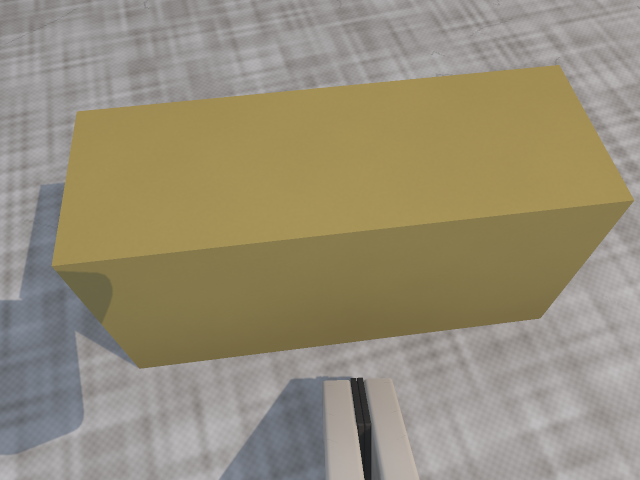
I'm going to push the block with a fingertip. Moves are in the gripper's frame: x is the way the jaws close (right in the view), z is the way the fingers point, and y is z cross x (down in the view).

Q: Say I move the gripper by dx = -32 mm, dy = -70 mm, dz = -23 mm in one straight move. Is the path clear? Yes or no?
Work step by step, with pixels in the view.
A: Path of the gripper's tip: [357, 404] to [184, 159]
Height above the table: 8 mm to 77 mm
After 43 mm, a finger hits the block at [241, 266].
Answer: No
